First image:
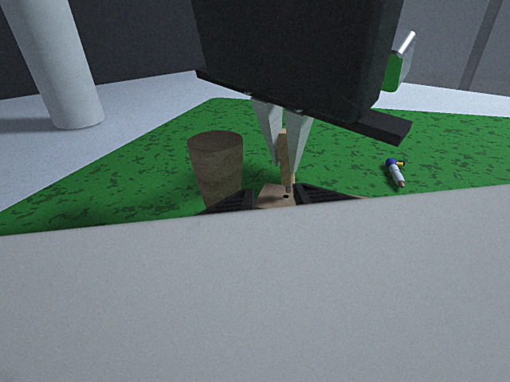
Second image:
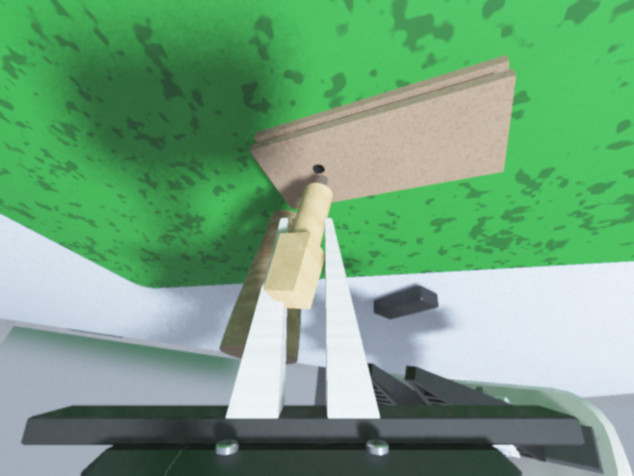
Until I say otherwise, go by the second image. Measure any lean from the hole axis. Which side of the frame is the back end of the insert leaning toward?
Left

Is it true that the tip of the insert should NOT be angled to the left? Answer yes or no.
no

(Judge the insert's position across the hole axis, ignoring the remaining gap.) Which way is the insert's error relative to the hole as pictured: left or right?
Right

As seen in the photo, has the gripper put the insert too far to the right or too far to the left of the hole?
It has put it too far to the right.
